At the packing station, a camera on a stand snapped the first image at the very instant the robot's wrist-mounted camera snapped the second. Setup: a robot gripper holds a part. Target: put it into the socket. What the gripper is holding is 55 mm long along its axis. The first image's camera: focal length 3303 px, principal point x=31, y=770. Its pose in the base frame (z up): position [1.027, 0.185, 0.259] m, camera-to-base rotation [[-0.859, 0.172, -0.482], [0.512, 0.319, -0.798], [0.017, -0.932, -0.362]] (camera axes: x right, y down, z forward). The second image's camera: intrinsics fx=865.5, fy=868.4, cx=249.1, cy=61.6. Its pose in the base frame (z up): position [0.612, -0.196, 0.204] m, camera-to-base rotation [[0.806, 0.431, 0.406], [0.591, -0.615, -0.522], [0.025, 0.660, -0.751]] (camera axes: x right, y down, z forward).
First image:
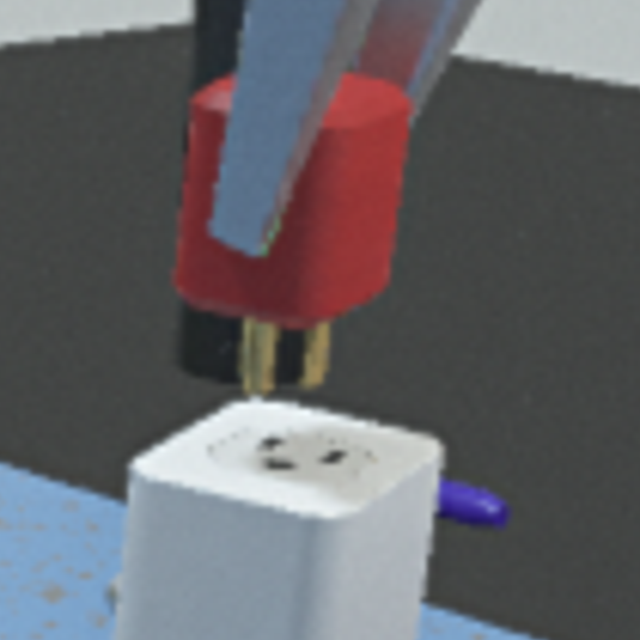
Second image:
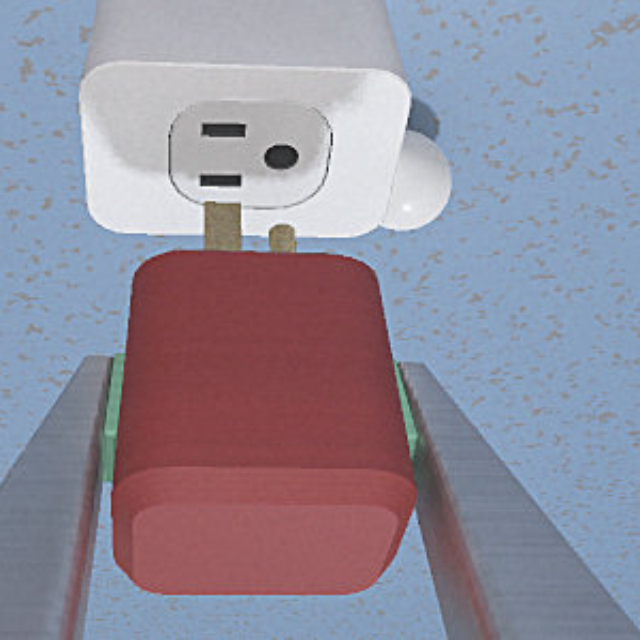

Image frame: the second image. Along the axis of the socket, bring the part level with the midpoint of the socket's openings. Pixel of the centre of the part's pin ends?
x=247, y=179
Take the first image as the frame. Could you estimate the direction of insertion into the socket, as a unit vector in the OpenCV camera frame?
[-0.09, 0.92, 0.39]
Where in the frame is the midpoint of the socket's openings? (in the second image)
x=249, y=156
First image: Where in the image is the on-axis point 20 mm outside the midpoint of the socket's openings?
x=303, y=351
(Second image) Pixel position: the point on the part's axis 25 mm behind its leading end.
x=253, y=351
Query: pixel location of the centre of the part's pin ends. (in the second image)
x=248, y=229
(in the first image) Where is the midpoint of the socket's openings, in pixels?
x=290, y=456
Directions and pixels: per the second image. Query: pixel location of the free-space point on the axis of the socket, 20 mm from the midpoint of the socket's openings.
x=253, y=239
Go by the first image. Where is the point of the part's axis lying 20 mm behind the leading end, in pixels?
x=282, y=276
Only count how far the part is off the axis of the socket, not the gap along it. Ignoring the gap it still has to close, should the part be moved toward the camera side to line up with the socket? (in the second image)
Yes
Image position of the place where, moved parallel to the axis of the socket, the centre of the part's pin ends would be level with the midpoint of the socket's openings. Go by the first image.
x=261, y=449
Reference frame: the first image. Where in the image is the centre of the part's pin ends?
x=269, y=383
